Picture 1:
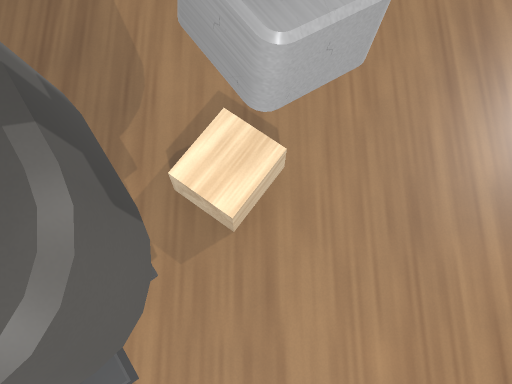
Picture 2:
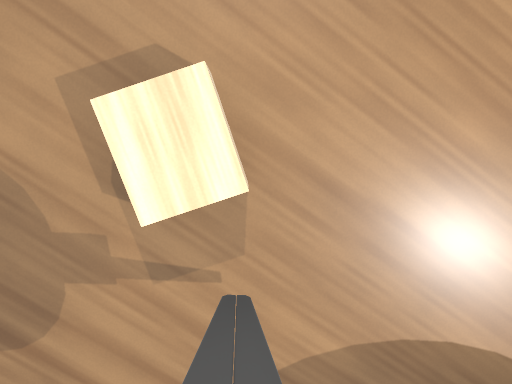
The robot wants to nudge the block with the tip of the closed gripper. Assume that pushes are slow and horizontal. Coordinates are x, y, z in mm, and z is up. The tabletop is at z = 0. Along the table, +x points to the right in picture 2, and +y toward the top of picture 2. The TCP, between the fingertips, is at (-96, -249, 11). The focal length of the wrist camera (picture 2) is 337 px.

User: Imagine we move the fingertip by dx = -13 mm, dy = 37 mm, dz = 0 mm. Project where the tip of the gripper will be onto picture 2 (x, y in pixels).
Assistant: (194, 192)

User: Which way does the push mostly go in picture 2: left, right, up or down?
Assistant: up

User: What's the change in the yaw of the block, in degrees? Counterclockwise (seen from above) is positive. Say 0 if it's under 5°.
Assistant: 0
